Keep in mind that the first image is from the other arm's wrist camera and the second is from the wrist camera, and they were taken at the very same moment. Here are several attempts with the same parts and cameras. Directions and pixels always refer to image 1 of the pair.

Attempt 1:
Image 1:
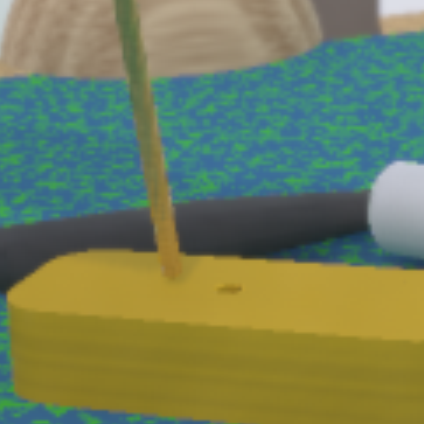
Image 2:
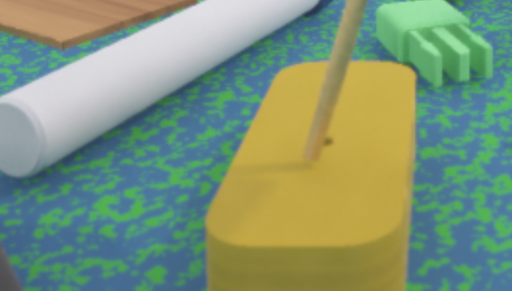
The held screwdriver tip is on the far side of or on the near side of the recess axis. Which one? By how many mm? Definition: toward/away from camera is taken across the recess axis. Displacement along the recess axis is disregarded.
4 mm to the far side

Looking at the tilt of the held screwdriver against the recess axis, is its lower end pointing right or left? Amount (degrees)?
5 deg right
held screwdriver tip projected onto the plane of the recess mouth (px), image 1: [173, 283]

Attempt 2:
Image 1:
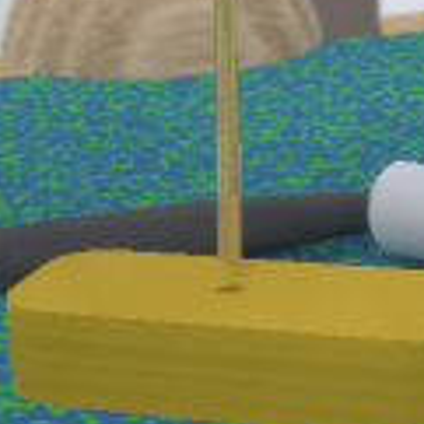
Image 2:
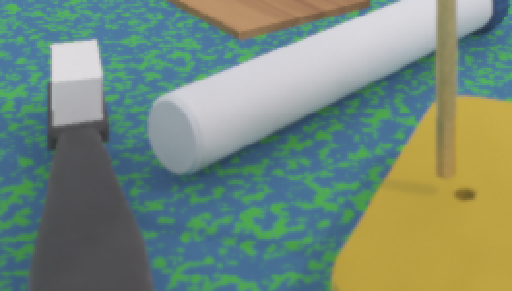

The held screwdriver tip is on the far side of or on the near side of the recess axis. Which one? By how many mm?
3 mm to the far side

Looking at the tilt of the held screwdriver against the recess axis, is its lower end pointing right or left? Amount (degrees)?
2 deg left
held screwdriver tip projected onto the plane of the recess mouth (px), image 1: [231, 281]

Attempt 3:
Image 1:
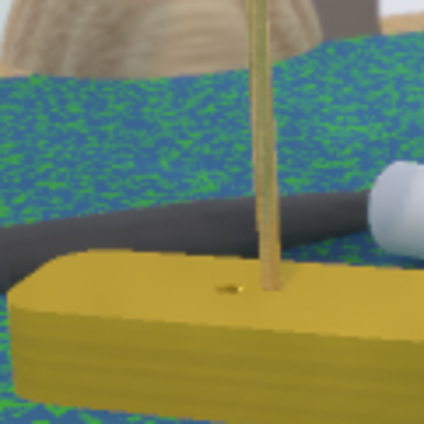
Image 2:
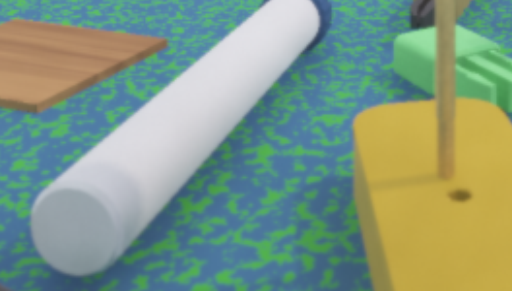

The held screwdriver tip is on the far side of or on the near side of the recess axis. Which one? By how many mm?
1 mm to the near side

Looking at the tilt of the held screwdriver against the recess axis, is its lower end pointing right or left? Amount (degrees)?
0 deg
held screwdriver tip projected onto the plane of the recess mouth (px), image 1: [271, 289]

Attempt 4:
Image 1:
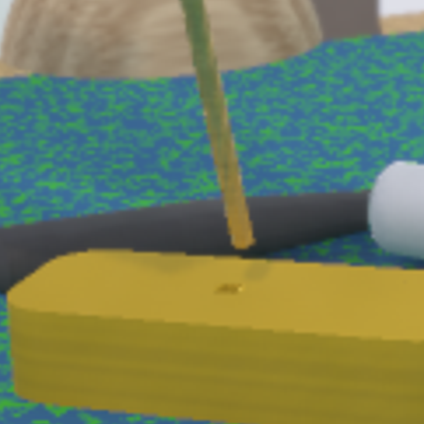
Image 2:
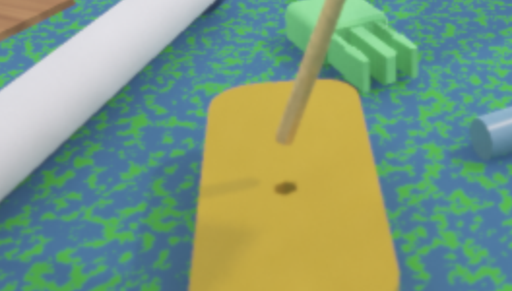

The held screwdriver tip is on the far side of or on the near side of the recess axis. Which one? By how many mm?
1 mm to the near side

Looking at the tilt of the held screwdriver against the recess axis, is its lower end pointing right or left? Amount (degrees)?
7 deg right
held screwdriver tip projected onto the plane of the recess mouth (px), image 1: [245, 289]

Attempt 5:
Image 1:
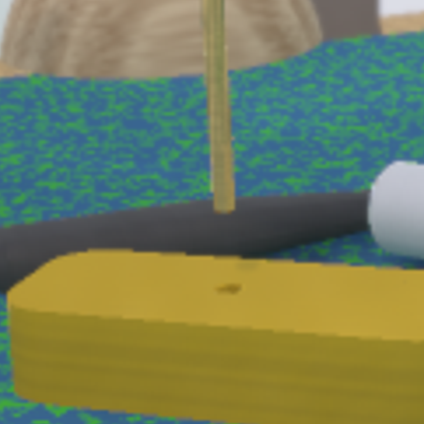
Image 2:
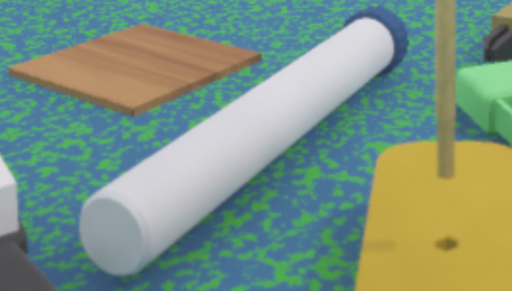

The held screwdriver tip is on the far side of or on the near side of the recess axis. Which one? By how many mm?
0 mm

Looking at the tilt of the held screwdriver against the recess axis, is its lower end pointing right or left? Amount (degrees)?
0 deg
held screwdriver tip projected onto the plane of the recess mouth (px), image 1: [229, 288]

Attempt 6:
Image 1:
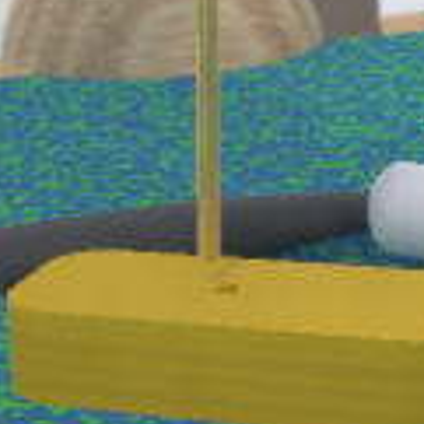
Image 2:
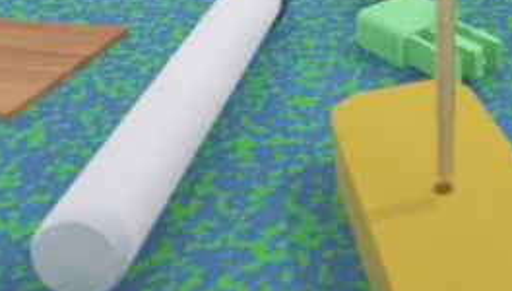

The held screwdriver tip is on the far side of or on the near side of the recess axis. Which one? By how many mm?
1 mm to the far side

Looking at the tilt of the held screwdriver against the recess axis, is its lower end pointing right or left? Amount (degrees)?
3 deg left
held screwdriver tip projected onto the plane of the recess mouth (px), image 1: [209, 286]
